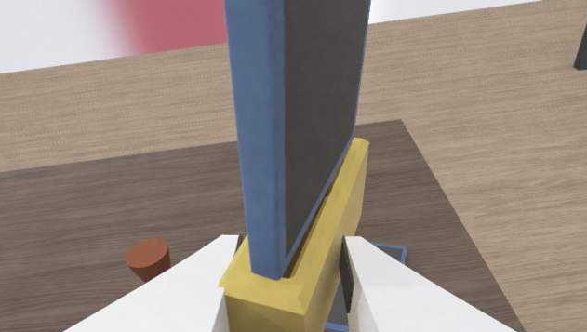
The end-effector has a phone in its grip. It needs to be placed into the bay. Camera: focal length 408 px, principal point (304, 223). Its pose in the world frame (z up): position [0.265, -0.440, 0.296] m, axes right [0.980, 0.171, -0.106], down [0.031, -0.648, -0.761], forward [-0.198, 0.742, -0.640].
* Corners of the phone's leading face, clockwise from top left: (334, 139), (349, 142), (276, 280), (256, 273)
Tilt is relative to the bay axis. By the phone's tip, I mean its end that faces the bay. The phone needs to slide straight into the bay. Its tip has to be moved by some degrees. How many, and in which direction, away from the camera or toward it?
2 degrees, toward the camera.
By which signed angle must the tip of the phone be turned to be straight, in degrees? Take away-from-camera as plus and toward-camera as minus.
-2°
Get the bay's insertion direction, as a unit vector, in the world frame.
[-0.10, 0.02, -0.99]
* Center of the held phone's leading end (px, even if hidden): (311, 196)
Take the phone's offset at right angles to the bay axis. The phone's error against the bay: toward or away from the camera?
Toward
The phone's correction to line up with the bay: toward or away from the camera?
Away
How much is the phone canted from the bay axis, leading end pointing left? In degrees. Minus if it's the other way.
2
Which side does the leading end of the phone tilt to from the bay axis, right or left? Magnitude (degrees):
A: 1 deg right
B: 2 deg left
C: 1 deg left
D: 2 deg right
B
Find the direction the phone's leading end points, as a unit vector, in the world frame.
[-0.14, 0.05, -0.99]
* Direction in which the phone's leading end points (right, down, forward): [-0.03, 0.71, 0.70]
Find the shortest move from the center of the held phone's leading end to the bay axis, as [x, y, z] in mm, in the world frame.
[0.4, 3.2, 0.0]
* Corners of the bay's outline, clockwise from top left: (328, 136), (353, 140), (292, 280), (257, 271)
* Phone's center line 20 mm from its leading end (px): (314, 133)
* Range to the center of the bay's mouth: 11.5 cm
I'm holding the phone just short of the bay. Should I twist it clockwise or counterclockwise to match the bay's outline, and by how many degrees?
Counterclockwise, 3 degrees.
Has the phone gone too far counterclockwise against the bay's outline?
No
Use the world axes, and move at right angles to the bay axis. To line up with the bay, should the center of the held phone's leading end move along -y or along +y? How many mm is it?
3.2 mm +y
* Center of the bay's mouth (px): (314, 193)
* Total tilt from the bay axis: 3 deg
